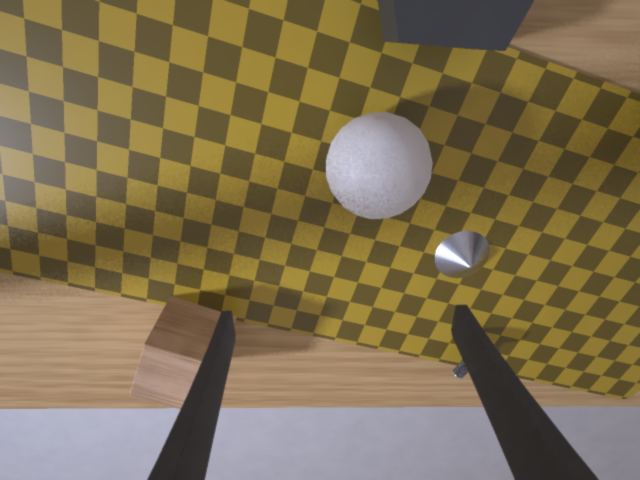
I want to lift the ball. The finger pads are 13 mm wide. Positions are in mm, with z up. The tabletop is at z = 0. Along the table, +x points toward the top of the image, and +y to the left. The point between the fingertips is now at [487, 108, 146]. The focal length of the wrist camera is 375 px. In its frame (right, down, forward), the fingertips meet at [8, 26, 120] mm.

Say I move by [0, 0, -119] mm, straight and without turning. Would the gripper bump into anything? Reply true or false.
true

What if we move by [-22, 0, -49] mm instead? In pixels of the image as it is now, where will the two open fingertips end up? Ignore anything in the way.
[258, 289] and [409, 286]

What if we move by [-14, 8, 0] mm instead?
[216, 357] and [424, 351]
